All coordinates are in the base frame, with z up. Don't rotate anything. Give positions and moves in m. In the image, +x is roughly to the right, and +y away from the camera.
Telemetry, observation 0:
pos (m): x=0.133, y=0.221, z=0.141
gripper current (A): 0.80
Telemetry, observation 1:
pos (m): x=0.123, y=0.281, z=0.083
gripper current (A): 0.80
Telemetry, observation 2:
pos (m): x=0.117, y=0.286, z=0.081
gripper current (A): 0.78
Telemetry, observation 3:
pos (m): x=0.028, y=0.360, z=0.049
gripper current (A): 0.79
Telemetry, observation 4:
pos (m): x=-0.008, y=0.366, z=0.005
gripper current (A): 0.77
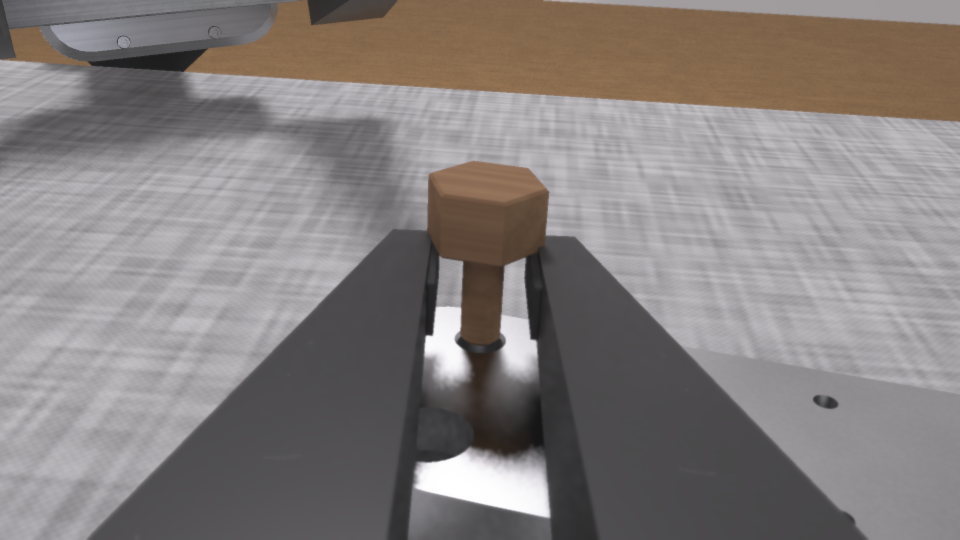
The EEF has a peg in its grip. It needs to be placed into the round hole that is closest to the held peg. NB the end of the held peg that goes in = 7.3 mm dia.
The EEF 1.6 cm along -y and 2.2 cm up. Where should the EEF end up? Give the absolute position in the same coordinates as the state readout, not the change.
x=-0.008, y=0.350, z=0.027
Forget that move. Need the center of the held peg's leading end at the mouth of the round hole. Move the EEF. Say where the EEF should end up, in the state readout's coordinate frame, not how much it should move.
x=-0.008, y=0.366, z=0.005
